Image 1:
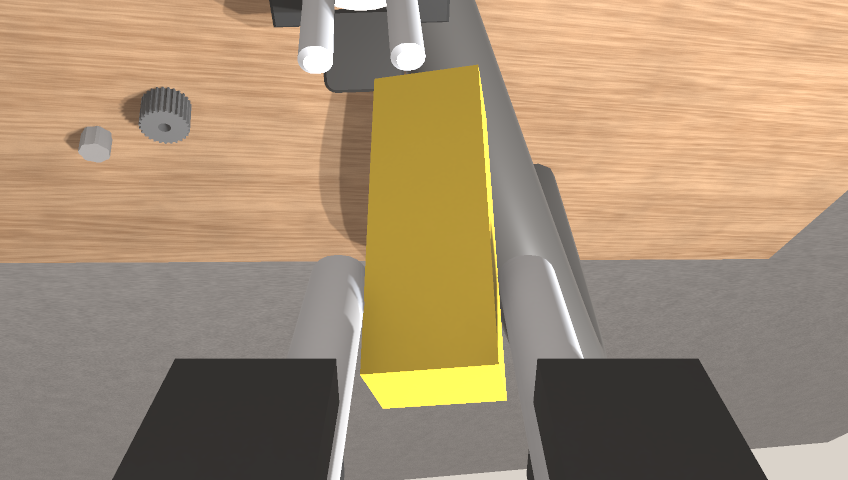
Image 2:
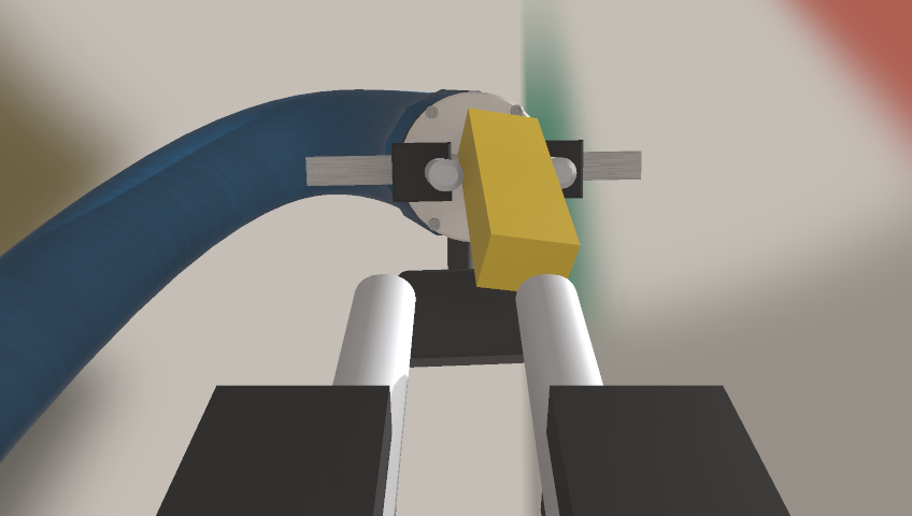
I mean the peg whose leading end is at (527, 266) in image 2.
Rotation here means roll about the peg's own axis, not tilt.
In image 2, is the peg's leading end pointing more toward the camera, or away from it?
Toward
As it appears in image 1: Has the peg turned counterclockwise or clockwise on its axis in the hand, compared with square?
Counterclockwise
